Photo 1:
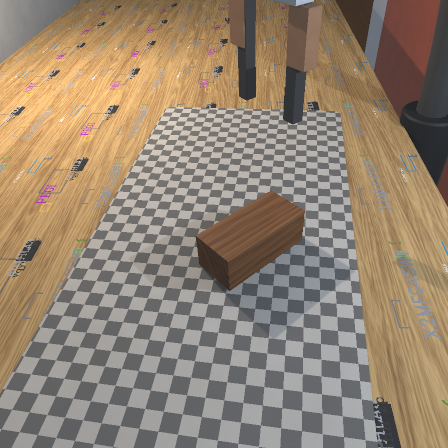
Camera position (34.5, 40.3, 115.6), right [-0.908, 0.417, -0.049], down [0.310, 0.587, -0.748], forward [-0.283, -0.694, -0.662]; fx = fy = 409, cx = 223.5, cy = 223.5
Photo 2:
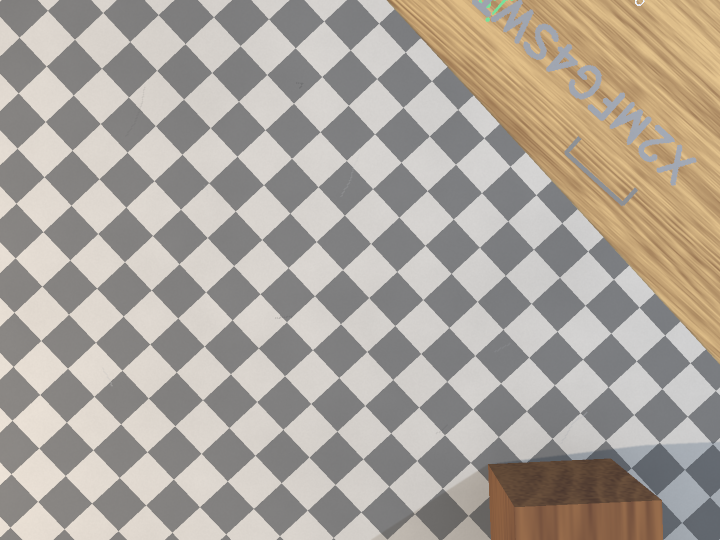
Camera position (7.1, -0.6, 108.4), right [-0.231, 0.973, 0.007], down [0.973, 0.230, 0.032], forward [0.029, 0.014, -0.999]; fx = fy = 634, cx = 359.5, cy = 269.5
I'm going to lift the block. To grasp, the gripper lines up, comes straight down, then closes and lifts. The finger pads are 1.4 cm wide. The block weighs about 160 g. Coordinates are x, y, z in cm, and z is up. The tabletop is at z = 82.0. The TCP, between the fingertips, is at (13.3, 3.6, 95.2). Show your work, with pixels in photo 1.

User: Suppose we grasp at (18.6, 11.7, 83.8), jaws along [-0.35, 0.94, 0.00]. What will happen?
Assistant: Open fingertips: (240, 230) and (281, 256)
Their height above the table: 1.8 cm
Way in: a finger hits the block at (232, 213).
Answer: A finger hits the block on the way in.
